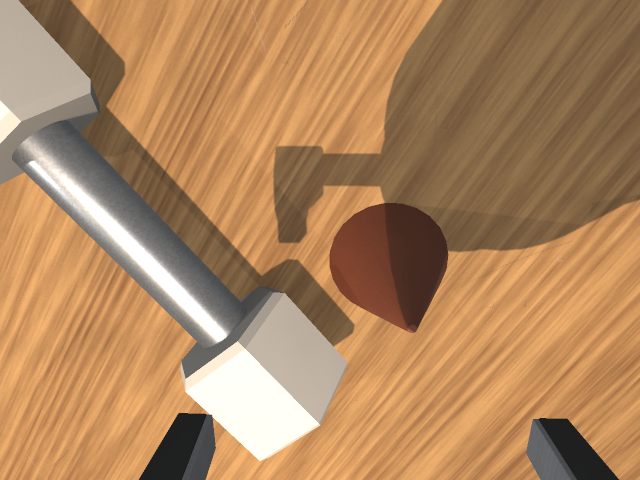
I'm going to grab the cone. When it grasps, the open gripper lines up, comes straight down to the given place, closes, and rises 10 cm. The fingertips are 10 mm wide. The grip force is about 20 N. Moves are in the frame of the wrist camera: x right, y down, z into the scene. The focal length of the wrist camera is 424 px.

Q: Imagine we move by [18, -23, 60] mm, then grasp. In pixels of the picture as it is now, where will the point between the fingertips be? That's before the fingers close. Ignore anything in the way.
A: [399, 303]

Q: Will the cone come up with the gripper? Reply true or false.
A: true

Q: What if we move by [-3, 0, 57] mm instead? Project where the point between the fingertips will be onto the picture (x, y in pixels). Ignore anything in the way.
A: [344, 364]

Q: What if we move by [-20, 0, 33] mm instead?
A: [295, 386]

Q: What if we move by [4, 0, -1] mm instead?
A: [385, 434]

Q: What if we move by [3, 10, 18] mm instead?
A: [372, 438]

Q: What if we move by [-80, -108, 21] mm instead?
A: [86, 29]

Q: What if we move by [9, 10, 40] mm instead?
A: [382, 407]

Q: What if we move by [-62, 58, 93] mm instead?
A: [213, 467]
